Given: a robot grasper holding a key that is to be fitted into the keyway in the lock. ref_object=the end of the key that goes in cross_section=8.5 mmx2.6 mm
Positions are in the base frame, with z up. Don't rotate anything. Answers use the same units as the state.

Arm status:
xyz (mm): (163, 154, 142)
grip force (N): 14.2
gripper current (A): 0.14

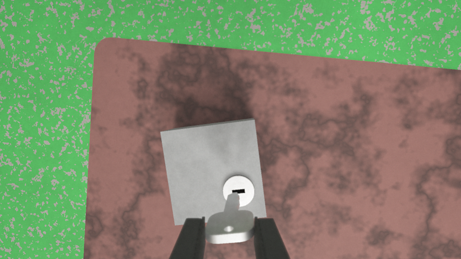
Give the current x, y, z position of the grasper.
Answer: (163, 154, 142)
